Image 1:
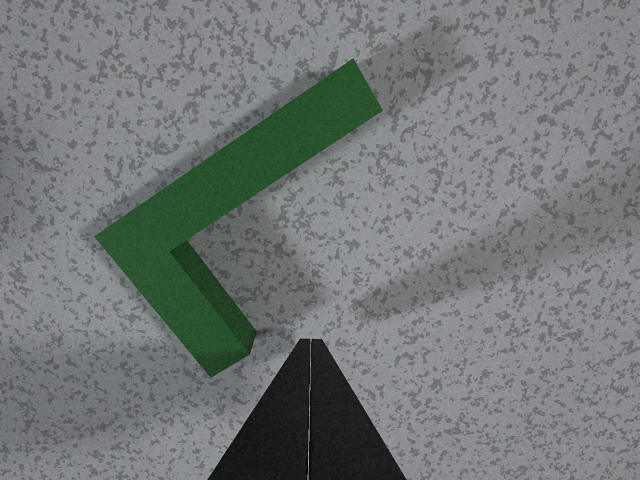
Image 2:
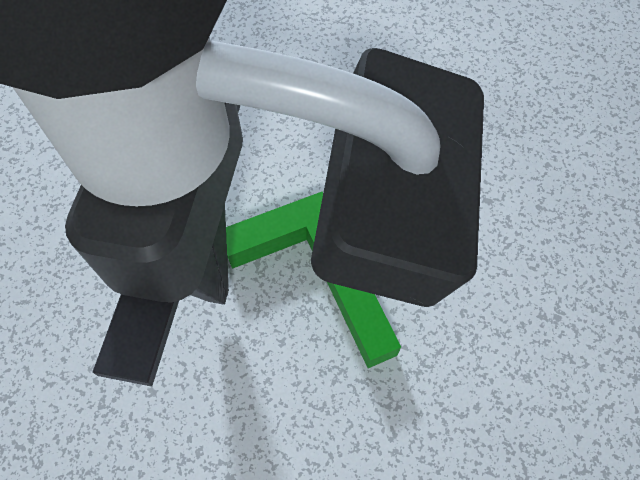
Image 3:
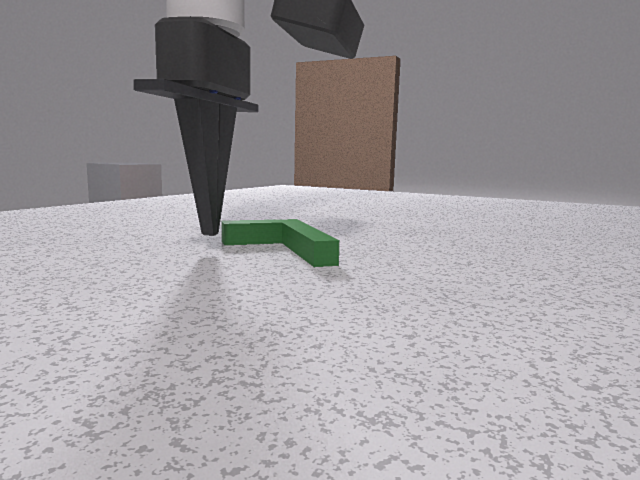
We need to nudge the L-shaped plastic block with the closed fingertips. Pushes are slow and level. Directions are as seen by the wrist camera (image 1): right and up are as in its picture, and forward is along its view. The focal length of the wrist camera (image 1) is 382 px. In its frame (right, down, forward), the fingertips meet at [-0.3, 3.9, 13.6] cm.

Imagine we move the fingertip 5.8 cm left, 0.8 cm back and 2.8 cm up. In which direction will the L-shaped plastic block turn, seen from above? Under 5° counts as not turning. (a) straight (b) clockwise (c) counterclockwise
b

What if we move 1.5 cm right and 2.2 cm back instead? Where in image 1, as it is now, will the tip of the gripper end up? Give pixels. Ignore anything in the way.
[357, 368]

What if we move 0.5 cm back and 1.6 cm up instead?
[310, 305]
